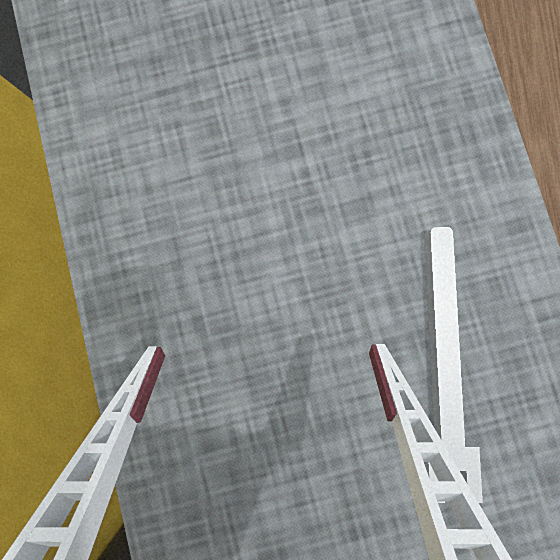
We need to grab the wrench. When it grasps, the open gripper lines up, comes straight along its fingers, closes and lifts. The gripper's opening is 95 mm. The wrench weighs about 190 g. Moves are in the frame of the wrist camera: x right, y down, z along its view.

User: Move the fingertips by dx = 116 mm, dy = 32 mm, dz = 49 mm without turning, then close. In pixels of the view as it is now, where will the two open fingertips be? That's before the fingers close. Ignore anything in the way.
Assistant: (375, 380) and (527, 379)

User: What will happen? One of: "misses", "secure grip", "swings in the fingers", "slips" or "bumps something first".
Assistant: secure grip
